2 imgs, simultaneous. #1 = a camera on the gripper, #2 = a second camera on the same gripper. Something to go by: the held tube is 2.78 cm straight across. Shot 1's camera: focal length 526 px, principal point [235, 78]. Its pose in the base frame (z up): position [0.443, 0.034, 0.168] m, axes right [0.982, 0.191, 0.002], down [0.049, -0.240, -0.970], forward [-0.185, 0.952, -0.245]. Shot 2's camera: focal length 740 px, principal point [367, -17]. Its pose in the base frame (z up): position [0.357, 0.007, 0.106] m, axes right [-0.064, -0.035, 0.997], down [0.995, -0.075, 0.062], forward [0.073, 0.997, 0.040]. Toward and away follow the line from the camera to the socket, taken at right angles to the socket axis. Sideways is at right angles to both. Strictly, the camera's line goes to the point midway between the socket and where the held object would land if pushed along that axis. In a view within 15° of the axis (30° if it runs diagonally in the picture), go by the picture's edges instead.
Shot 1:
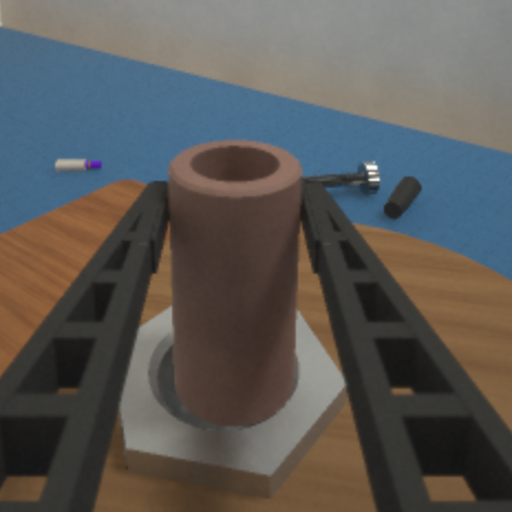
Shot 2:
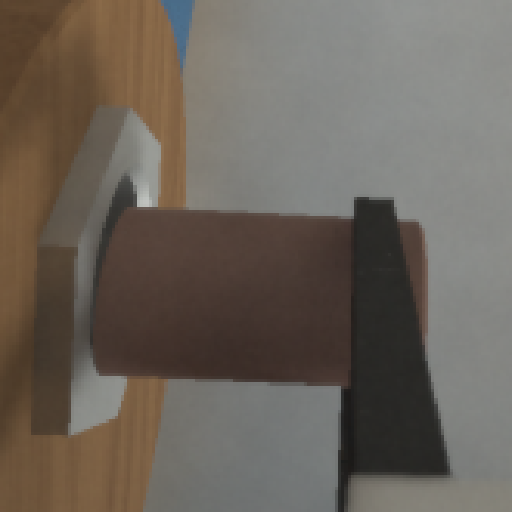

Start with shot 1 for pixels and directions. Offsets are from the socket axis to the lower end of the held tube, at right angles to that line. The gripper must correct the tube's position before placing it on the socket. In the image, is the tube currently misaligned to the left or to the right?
To the right
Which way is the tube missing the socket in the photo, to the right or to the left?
It's missing it to the right.
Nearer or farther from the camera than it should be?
nearer
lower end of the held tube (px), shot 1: [234, 373]
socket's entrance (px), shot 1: [224, 364]
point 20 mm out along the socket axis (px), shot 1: [223, 291]
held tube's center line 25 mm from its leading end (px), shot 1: [234, 280]
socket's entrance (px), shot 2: [123, 264]
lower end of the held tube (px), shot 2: [119, 287]
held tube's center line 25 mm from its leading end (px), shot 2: [261, 294]
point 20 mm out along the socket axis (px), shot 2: [235, 269]
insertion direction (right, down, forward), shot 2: [-1.00, -0.06, -0.04]
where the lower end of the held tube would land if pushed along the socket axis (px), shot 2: [118, 287]
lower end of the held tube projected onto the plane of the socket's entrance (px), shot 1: [234, 374]
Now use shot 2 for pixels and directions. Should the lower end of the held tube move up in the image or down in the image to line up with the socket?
up
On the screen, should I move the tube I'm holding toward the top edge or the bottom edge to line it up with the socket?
top
